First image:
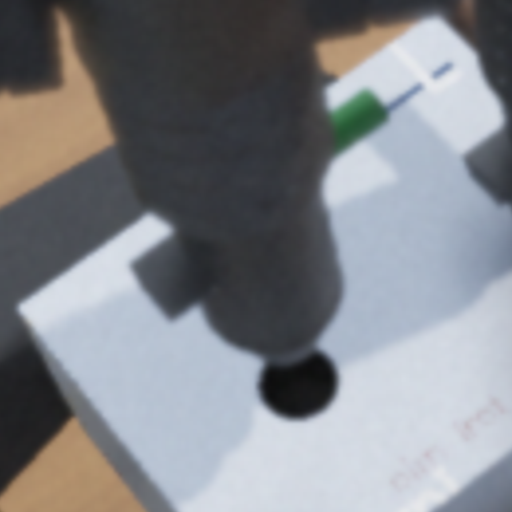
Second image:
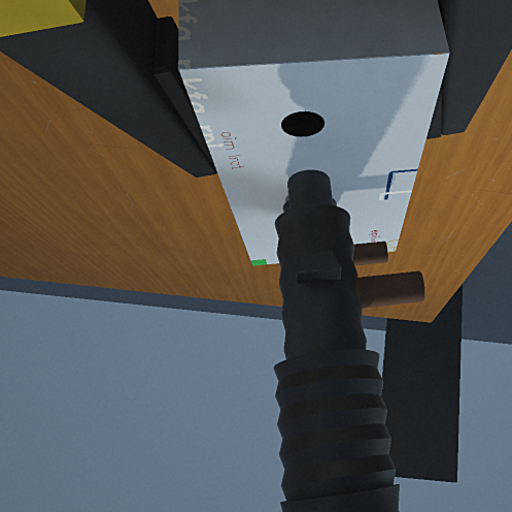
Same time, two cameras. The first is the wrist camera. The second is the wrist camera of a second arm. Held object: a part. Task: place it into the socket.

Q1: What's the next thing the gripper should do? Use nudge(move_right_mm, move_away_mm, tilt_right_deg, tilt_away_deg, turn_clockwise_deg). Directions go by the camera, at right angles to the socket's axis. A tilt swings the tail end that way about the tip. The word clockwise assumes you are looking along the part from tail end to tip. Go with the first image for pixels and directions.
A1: nudge(0.0, 0.0, 0, 0, 0)
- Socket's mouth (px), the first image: [298, 382]
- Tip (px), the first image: [282, 328]
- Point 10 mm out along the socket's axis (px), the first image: [276, 306]
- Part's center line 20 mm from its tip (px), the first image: [229, 143]
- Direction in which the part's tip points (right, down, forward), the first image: [0.12, 0.43, 0.89]
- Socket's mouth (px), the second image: [303, 124]
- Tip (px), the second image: [308, 180]
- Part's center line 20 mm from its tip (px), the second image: [327, 365]
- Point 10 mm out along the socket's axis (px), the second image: [311, 202]
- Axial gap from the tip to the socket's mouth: 7 mm
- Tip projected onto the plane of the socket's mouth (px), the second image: [303, 124]
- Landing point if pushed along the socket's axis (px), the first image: [298, 382]
